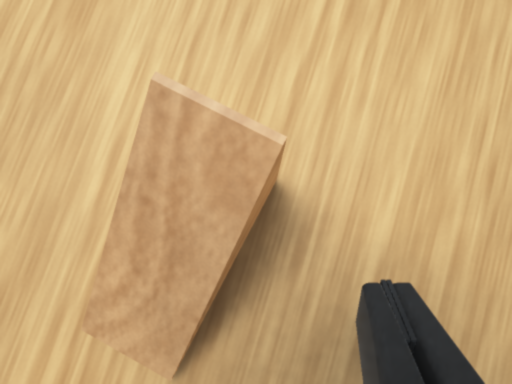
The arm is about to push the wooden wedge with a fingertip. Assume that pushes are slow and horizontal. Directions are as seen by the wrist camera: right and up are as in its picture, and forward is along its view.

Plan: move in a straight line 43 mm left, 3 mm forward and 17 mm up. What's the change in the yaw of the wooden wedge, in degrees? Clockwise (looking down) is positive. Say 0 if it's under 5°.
0
